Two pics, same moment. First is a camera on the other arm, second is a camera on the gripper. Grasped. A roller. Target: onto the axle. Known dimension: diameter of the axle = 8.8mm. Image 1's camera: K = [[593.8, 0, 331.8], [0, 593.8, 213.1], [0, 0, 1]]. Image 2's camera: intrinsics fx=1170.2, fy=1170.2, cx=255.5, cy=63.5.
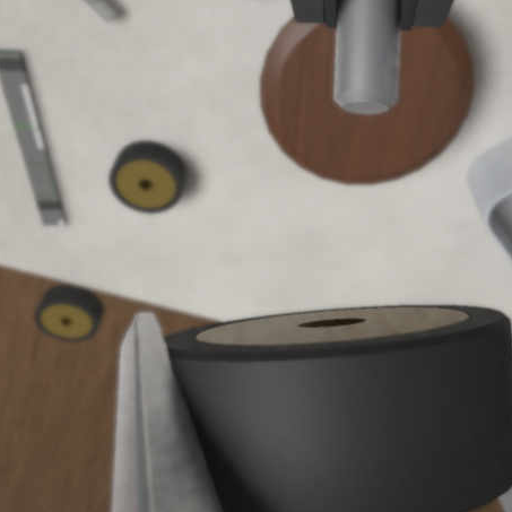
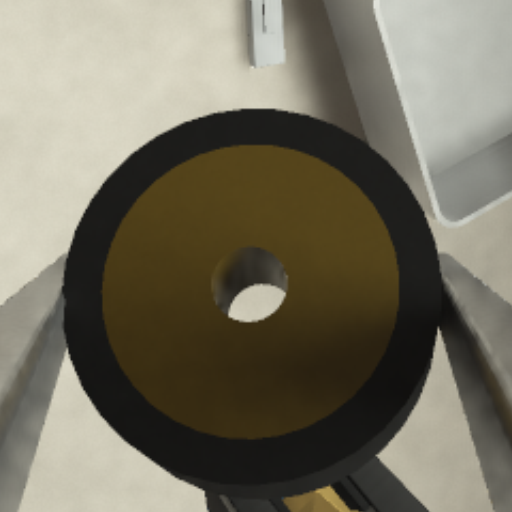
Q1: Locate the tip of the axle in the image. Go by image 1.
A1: (365, 108)
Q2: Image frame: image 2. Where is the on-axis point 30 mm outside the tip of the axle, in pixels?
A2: (236, 323)
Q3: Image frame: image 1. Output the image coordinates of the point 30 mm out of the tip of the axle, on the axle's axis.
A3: (356, 331)
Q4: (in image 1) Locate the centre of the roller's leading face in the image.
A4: (332, 322)
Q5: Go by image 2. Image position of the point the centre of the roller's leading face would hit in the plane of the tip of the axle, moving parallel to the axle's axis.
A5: (261, 377)
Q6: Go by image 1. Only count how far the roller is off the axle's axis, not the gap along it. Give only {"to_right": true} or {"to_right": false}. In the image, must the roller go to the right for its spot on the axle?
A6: {"to_right": true}
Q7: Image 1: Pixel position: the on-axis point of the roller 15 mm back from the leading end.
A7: (341, 440)
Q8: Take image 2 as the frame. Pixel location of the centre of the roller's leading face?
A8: (262, 318)
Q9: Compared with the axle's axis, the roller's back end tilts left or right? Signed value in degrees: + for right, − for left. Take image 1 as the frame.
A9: 7
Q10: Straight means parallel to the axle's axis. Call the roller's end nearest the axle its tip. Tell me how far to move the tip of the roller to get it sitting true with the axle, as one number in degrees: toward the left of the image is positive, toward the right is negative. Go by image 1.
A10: -7°
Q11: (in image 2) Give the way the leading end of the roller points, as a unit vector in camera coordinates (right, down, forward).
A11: [0.09, 0.43, 0.90]
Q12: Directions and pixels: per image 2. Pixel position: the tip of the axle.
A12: (239, 384)
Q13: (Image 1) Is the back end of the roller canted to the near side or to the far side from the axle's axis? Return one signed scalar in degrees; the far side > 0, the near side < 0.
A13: 0
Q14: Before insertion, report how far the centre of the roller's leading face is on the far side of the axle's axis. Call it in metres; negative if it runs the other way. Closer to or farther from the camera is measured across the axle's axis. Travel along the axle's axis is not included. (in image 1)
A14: -0.001
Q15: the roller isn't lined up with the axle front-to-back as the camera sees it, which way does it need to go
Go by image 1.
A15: back, away from the camera
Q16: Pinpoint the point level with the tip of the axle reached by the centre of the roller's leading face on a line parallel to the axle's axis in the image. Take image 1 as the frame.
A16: (341, 104)
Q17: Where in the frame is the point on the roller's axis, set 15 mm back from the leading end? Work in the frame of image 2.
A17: (250, 288)
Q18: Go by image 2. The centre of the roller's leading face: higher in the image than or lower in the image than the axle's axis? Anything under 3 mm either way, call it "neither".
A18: neither
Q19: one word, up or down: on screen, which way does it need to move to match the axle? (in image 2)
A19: down
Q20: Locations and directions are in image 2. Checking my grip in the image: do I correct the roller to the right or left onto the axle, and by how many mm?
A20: Left, 3 mm
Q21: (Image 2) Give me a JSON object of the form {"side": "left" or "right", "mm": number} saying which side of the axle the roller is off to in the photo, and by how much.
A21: {"side": "right", "mm": 3}
